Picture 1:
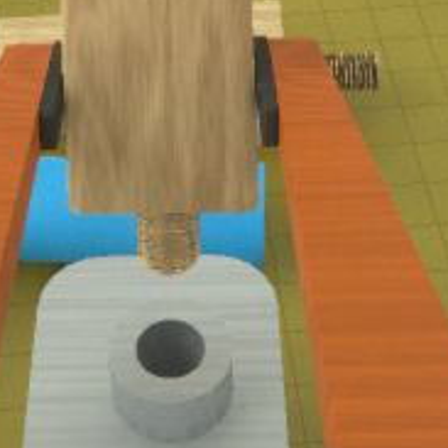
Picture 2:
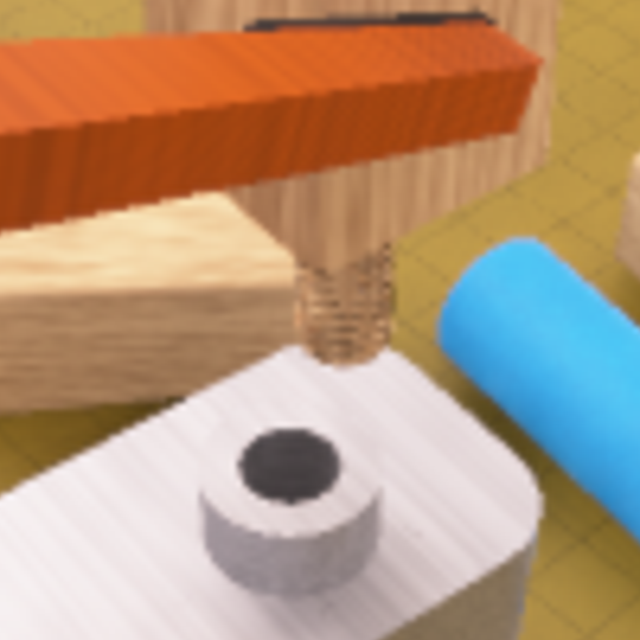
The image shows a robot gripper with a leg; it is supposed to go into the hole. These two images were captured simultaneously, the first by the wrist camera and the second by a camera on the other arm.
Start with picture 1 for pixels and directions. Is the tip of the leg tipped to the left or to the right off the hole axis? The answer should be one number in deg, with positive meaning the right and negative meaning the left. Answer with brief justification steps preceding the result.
Tip at [168, 252]
30 mm back along its center line: [161, 75]
If it were straight, that would be at [161, 75]
The difference has a component of 0.0 px to the right
At about 8.79 px/mm, that's 0.0 / 8.79 = 0.0 mm
Its rear end leans asin(0.0 / 30) = 0° that way
Answer: 0

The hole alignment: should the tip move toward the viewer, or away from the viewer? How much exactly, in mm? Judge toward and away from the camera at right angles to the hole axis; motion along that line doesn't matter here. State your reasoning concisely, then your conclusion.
Picture 1: tip at [168, 252], hole at [170, 348]
Picture 2: tip at [343, 336], hole at [289, 465]
Let g be the gap along the axis, d the offset away from picture 1's camera, and s the offset to the right in picture 1
s ≈ 0.3 mm
In picture 1 it looks 11.6 mm out along the axis: 0.6 g + 0.8 d = 11.6
In picture 2 it looks 4.6 mm across the axis (right is positive): 0.79 d + 0.62 s = 4.6
Solving: g = 11.9 mm, d = 5.6 mm
Answer: 5.6 mm toward
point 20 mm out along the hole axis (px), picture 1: [166, 243]
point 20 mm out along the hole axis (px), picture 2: [286, 286]
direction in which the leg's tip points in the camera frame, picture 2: [-0.02, 0.60, 0.80]
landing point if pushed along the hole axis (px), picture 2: [341, 437]
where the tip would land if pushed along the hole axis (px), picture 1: [171, 312]

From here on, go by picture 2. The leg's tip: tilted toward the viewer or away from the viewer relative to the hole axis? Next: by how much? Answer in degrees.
0 degrees
